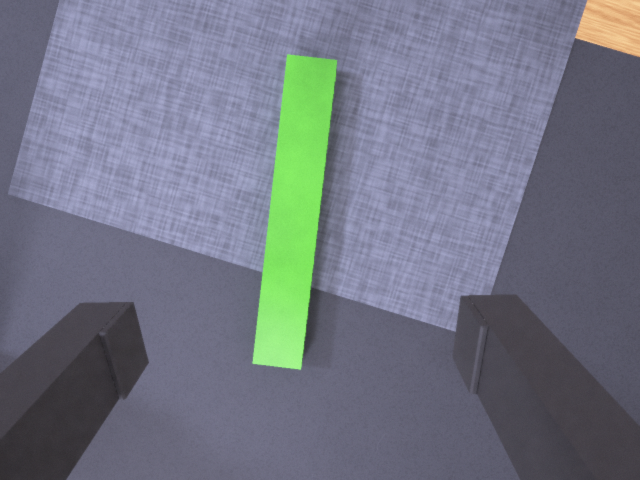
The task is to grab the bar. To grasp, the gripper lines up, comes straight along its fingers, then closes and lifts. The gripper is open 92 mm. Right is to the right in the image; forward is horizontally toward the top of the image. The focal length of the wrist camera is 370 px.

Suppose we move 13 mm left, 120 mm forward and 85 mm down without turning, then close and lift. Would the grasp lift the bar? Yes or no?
No

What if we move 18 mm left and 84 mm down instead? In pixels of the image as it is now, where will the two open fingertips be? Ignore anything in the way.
(187, 285) and (363, 282)

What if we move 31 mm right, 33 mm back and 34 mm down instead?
(267, 392) and (504, 388)

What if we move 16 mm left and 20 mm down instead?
(126, 315) and (389, 310)

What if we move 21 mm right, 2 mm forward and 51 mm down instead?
(248, 293) and (462, 288)
